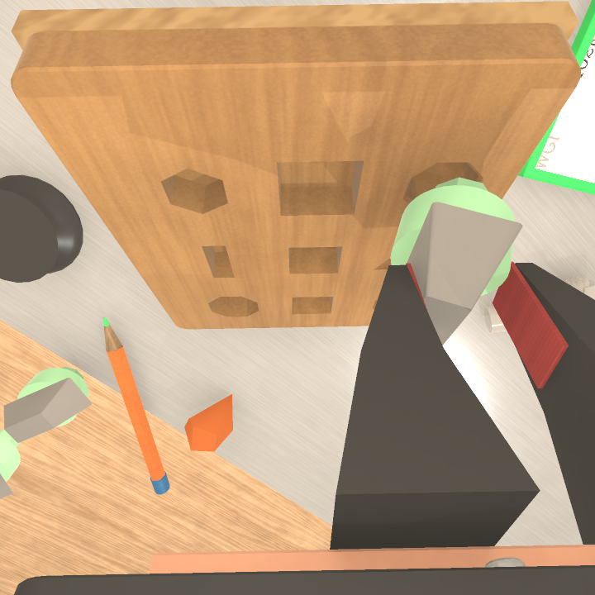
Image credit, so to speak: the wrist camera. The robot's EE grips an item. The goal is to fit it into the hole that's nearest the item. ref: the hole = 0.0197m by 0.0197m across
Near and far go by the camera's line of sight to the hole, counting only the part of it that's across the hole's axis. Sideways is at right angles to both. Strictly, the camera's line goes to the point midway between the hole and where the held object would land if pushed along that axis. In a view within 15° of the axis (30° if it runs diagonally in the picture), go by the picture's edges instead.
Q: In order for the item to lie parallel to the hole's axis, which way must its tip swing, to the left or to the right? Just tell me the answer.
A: left

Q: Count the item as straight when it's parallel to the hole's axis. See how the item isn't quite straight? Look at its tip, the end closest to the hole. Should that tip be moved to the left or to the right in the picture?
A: Left

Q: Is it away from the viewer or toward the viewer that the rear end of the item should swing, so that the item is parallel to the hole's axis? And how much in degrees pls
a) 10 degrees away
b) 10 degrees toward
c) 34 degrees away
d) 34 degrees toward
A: a

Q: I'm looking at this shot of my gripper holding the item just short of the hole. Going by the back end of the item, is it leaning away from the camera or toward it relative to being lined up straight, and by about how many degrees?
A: Toward the camera, 10°

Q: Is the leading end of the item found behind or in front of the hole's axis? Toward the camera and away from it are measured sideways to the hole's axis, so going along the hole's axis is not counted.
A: behind

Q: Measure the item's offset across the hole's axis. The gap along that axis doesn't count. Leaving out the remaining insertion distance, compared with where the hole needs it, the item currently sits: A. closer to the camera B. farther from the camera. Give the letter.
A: B

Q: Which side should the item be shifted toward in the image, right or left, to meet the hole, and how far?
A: Left, 4.7 mm

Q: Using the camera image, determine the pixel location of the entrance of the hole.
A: x=441, y=188

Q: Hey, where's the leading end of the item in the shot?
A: x=461, y=199

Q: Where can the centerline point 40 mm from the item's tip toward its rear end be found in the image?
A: x=436, y=311

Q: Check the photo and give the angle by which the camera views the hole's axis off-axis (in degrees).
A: 52 degrees

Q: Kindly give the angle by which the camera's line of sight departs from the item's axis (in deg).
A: 46 degrees

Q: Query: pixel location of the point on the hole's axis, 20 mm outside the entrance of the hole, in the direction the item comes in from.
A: x=453, y=244

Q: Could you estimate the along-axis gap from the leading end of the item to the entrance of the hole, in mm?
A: 3.1 mm

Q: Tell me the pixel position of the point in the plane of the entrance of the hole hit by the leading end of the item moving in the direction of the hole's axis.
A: x=459, y=191
